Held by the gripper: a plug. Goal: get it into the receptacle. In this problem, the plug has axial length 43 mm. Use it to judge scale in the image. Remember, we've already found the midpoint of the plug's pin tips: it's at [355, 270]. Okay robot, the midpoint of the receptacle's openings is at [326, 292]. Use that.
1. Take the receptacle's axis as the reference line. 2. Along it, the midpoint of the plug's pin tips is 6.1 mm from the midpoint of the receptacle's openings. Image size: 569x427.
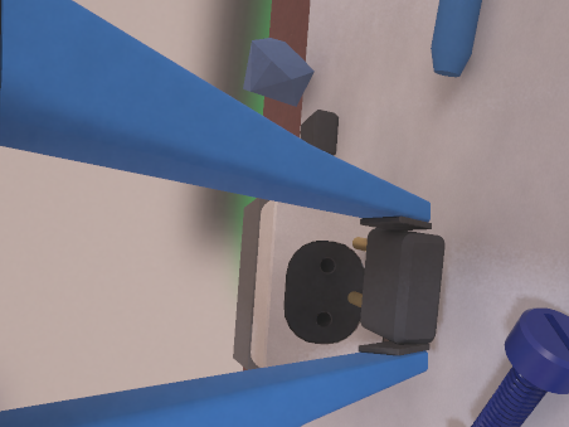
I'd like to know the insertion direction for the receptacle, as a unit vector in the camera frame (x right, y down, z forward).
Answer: [-0.43, 0.00, 0.91]
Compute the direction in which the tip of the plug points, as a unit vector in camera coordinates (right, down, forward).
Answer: [-0.51, -0.16, 0.84]
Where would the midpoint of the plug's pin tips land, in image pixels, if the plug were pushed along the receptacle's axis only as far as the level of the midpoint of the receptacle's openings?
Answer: [348, 270]
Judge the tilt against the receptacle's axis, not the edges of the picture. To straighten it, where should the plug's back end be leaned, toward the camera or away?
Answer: It should be leaned toward the camera.
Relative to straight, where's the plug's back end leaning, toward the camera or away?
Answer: It's leaning away from the camera.
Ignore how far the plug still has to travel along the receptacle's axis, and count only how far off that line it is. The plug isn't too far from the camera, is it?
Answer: Yes, it is.
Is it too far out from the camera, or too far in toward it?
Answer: Too far out from the camera, 8.6 mm.
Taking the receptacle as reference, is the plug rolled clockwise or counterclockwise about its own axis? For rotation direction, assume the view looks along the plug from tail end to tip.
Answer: counterclockwise
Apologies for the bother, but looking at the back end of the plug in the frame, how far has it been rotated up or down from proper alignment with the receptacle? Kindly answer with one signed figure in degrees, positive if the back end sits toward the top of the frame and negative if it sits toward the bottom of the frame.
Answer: -9°
